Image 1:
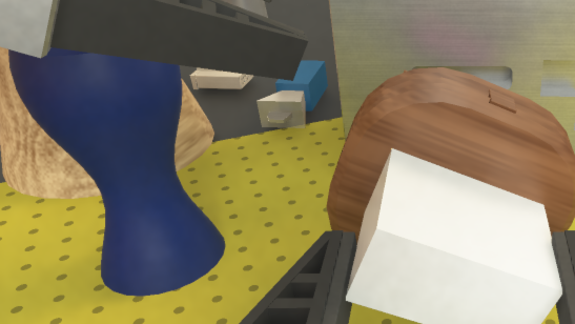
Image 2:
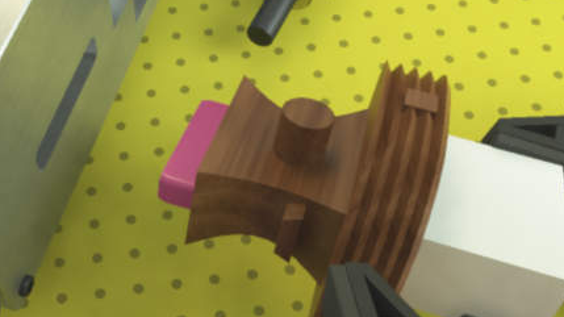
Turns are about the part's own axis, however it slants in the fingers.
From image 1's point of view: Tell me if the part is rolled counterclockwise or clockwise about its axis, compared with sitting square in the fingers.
clockwise
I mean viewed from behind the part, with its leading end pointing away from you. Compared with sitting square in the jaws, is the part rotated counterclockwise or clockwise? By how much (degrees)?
clockwise, 23°
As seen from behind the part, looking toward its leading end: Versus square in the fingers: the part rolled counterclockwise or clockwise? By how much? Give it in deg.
clockwise, 23°
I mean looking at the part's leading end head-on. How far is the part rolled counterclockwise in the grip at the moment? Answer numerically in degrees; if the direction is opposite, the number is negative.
23
